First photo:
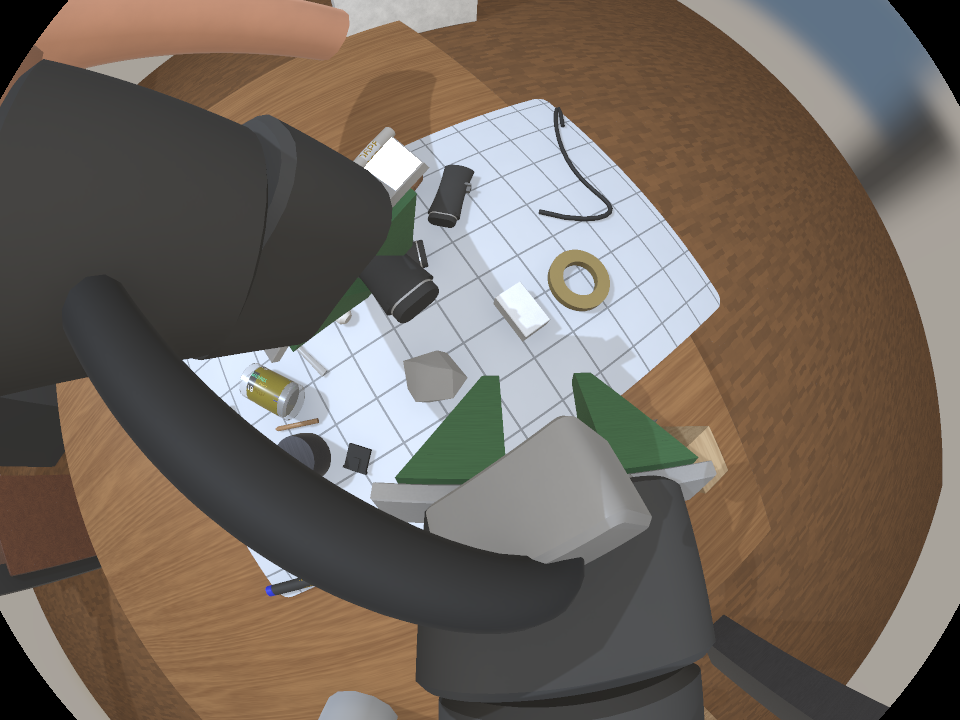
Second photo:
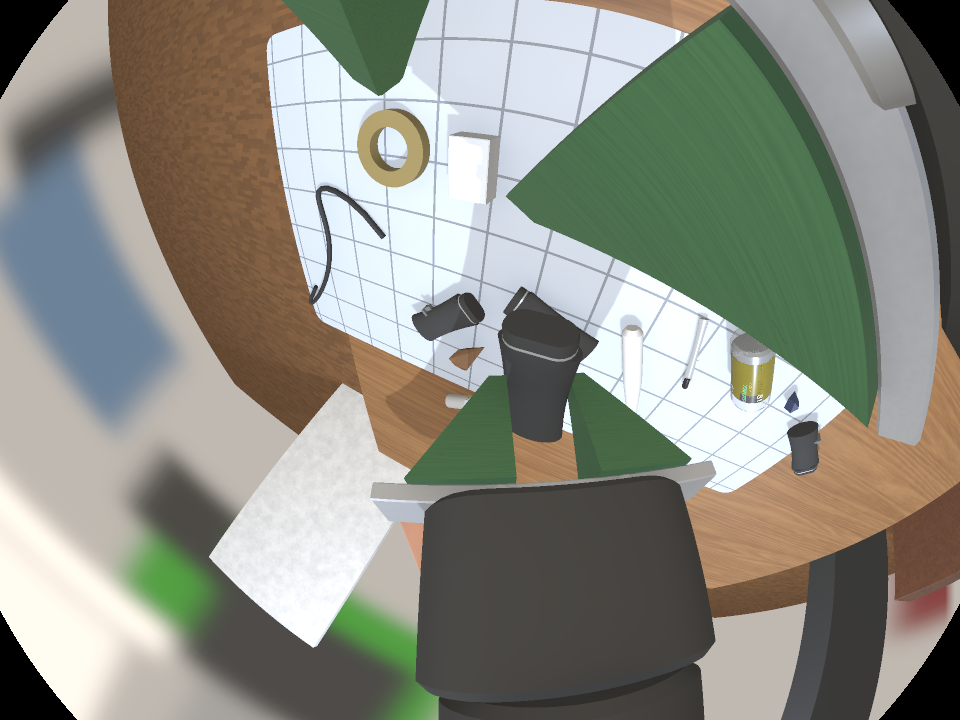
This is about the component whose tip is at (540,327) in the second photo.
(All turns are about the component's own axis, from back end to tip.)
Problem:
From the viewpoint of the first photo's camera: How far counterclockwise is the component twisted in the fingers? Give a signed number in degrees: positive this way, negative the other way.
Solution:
-25
